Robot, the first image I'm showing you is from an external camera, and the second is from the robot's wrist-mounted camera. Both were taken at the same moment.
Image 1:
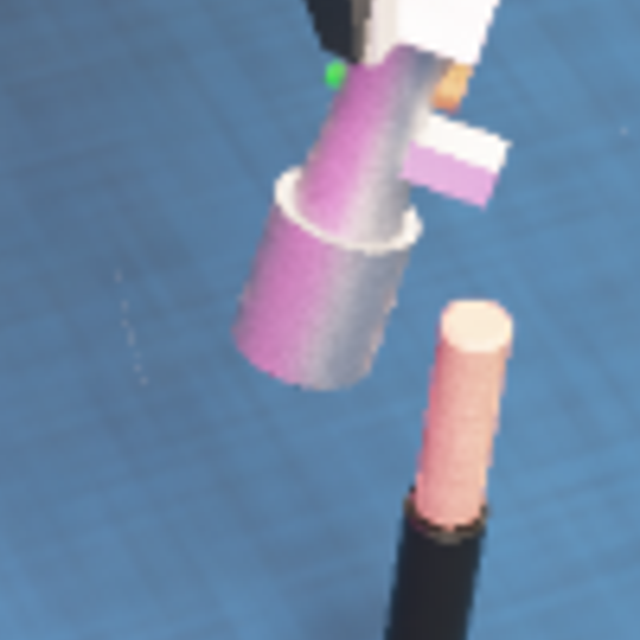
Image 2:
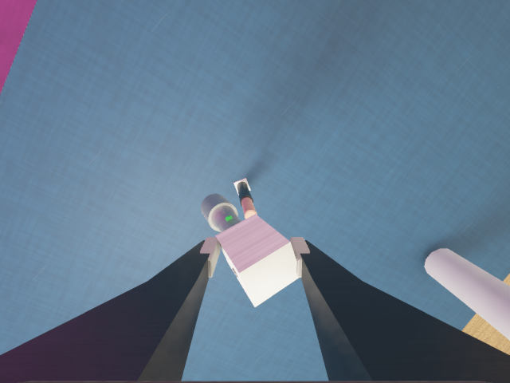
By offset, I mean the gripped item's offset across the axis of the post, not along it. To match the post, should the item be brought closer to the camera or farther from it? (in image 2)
Farther
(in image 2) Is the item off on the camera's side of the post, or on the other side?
the camera's side
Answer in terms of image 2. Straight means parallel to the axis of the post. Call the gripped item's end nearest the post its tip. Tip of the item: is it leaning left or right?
Left.
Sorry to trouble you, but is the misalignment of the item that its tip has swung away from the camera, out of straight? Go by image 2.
No
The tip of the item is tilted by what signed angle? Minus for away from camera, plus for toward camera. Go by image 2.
+3°
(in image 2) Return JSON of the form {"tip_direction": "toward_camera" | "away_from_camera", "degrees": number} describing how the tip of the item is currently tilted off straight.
{"tip_direction": "toward_camera", "degrees": 3}
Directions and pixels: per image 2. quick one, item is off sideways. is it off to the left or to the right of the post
to the left
